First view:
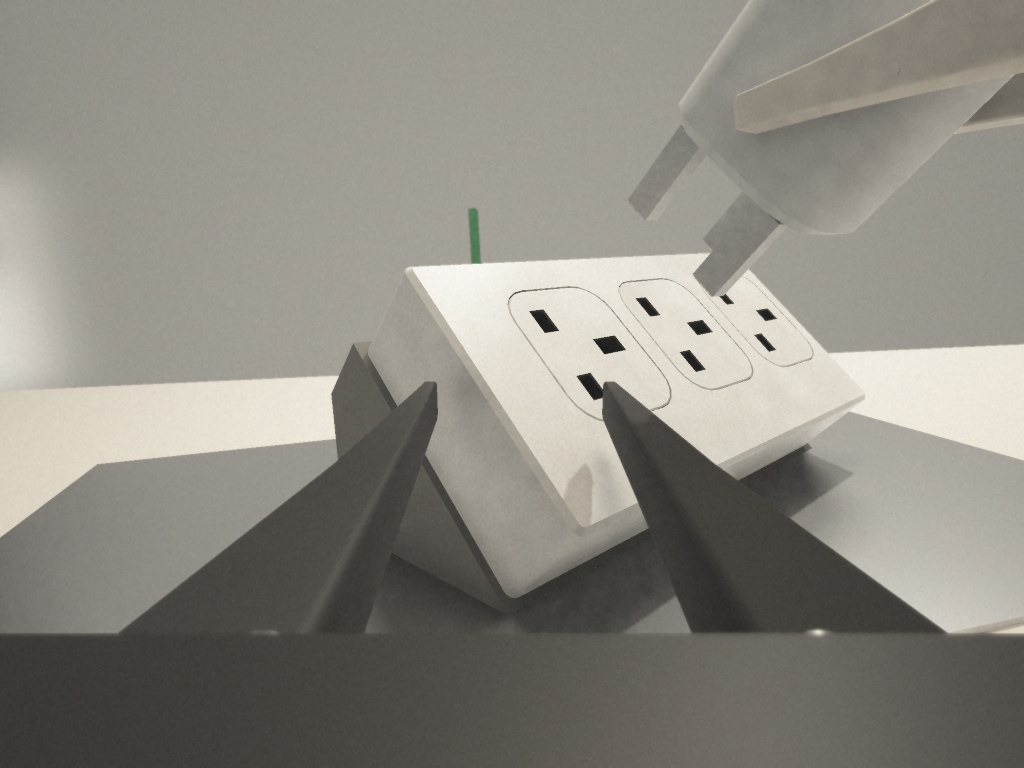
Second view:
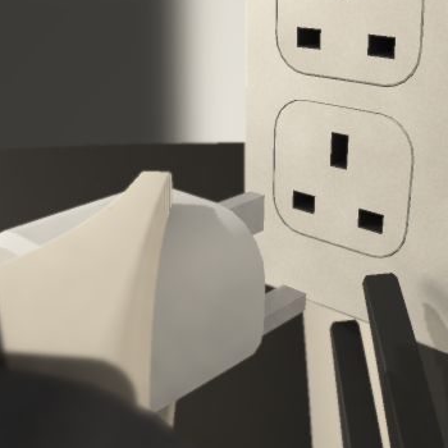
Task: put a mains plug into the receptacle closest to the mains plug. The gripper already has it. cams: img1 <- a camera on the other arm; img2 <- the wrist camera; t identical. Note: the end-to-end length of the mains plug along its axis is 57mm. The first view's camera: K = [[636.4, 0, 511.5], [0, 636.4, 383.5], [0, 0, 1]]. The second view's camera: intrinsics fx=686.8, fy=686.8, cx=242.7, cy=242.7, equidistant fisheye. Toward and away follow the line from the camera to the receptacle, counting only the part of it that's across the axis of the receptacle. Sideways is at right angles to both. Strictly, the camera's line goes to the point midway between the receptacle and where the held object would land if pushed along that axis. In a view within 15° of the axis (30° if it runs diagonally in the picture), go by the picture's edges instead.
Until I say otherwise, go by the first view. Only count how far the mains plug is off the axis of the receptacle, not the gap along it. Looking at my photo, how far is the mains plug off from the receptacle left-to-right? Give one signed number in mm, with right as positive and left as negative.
+4.3 mm
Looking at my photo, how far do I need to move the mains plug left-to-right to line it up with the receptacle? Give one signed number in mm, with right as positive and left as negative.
-4.3 mm
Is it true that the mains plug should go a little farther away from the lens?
Yes
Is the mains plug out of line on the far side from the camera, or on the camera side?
On the camera side, 6.3 mm.
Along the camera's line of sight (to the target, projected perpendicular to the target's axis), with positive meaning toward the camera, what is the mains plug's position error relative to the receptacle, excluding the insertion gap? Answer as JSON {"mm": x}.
{"mm": 6.3}
